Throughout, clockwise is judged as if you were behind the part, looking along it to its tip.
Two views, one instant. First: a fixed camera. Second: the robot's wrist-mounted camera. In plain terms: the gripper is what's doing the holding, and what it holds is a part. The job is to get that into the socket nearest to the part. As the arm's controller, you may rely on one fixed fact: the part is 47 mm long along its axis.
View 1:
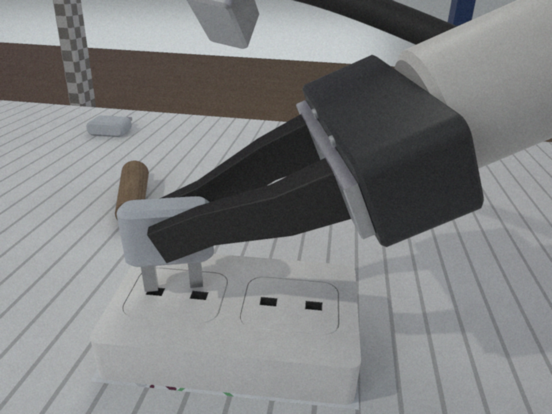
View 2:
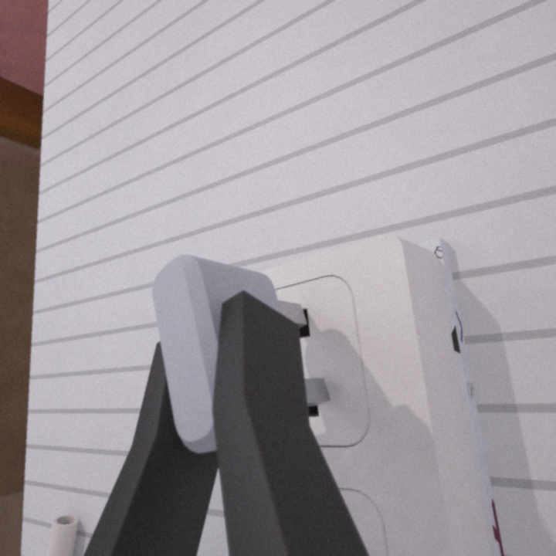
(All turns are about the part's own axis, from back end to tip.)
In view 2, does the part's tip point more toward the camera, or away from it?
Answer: away
